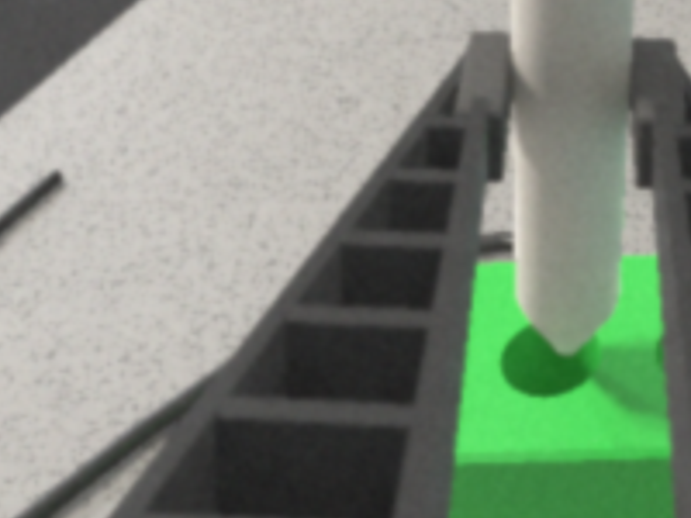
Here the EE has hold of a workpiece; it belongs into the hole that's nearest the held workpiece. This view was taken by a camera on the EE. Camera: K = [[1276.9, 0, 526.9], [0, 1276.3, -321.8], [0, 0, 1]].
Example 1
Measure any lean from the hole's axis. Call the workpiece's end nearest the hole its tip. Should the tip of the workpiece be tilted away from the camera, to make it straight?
No

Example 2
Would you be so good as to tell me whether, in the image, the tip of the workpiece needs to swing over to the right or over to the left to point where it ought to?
It needs to swing 6° over to the right.

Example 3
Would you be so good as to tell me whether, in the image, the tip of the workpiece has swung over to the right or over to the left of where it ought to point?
It has swung 6° over to the left.

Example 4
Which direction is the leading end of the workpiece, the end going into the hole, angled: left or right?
left

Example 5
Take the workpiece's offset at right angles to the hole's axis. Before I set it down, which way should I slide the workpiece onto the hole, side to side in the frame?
Left
